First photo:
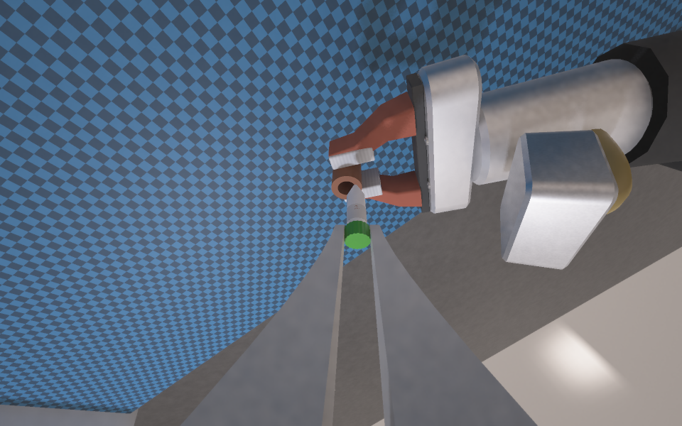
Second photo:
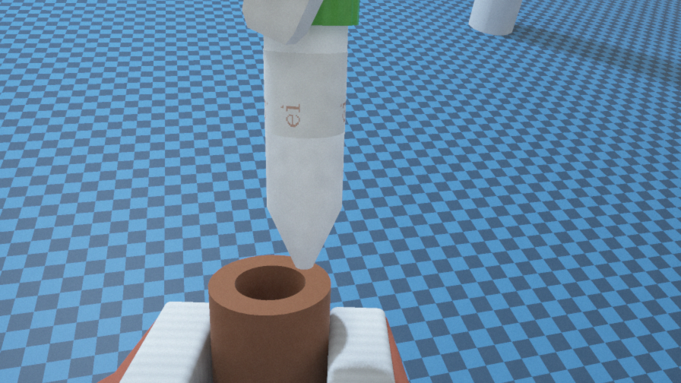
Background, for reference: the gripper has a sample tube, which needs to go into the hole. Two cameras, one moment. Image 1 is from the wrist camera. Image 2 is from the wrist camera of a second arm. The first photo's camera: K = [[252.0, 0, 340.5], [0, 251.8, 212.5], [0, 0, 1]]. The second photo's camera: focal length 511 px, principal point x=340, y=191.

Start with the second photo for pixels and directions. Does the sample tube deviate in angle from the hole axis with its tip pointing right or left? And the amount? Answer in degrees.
right, 0.5 degrees

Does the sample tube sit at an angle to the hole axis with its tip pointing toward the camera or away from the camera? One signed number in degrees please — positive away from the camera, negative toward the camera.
0.7

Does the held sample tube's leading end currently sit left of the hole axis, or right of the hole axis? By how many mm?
right, 5.1 mm

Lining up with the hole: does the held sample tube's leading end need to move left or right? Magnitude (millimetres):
left, 5.1 mm

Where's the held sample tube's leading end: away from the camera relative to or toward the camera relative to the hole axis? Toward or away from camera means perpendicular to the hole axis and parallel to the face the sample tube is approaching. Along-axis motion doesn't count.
toward

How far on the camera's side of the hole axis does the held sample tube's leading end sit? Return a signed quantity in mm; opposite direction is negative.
7.7
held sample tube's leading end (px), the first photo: x=355, y=186
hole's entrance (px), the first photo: x=346, y=188
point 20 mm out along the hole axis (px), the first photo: x=346, y=210
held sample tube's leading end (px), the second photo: x=304, y=265
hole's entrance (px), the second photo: x=270, y=281
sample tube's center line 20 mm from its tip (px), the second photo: x=305, y=130
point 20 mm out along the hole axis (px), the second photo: x=269, y=163
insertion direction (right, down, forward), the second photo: [-0.04, 0.94, 0.32]
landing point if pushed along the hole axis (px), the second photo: x=303, y=306
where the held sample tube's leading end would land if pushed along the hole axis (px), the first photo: x=355, y=179

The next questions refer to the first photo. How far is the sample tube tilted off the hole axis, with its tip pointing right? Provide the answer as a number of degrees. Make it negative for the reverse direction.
-0.8
